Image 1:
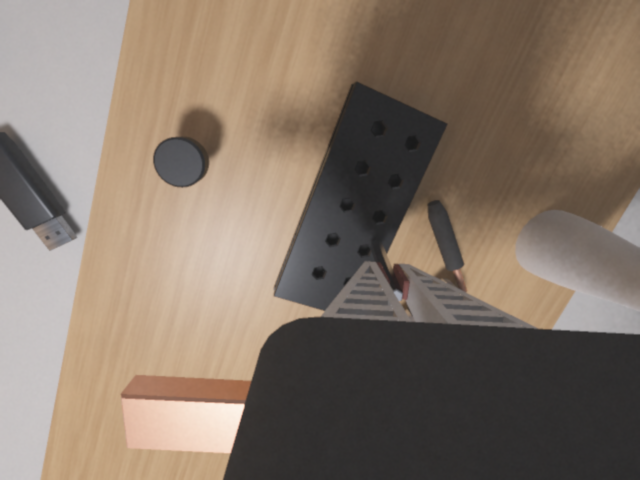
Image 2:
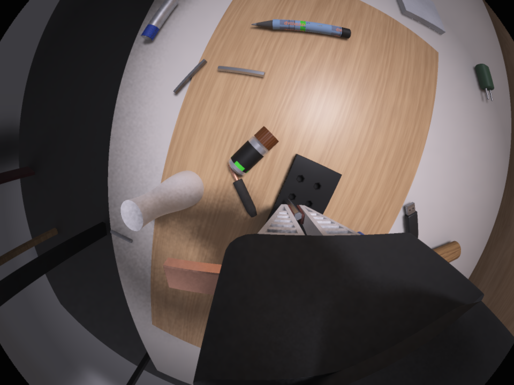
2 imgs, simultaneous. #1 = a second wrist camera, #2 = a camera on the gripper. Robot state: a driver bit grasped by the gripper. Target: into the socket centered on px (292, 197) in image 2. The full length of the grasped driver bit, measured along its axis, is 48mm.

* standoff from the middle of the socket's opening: 2 mm
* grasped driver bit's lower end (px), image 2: [286, 201]
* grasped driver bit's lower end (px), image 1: [375, 244]
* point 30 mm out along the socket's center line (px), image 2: [294, 207]
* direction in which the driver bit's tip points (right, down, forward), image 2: [0.00, -0.16, 0.99]
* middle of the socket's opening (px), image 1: [364, 251]
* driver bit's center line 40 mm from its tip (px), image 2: [295, 213]

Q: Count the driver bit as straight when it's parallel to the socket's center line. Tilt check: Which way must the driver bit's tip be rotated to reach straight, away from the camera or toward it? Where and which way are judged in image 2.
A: The tip must be rotated 2.7° toward the camera.

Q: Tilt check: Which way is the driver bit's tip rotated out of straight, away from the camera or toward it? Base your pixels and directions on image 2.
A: The tip is rotated 2.7° away from the camera.

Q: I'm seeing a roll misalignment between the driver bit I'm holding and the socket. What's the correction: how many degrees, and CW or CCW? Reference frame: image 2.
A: 17.9° CW

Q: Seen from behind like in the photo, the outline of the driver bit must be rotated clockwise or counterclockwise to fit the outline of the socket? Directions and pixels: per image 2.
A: clockwise
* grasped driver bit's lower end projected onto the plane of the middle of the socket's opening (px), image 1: [374, 243]
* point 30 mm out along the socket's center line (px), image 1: [382, 275]

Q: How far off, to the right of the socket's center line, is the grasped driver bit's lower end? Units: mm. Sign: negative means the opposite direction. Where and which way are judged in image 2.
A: -6

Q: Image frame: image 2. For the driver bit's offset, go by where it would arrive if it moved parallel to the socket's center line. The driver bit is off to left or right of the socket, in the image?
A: Left

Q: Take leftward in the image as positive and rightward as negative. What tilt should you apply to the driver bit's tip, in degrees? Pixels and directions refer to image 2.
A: -7.9°

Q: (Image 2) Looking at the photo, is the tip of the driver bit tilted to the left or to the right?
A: To the left.

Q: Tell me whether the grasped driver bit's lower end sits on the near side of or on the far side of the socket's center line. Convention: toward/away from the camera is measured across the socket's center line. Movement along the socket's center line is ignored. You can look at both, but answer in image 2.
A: far side

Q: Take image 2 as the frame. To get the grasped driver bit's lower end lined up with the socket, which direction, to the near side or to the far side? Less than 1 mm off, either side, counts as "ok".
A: near side
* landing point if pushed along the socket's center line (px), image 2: [286, 200]
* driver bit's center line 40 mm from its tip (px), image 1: [391, 286]
